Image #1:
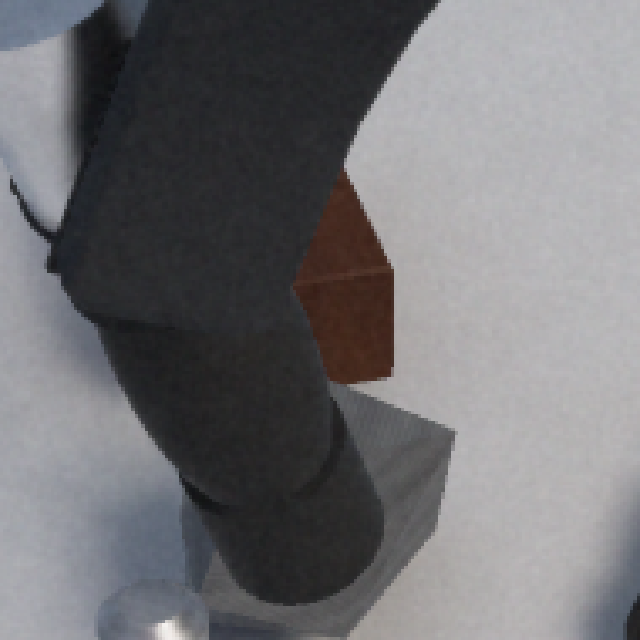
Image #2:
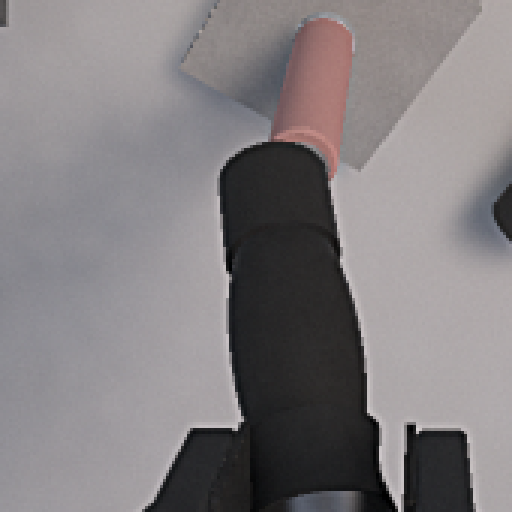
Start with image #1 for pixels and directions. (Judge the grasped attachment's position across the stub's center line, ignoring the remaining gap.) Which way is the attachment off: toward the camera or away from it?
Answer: Away from the camera, 1.9 mm.

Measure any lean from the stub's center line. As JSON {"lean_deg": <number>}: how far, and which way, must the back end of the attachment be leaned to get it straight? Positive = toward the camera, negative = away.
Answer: {"lean_deg": -13}

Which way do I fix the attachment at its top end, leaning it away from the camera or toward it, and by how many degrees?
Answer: Away from the camera, 13°

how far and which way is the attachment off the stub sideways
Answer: 13.0 mm right

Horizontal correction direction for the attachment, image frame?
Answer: left

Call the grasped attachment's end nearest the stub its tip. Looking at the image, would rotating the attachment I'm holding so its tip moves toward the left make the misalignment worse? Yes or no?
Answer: No
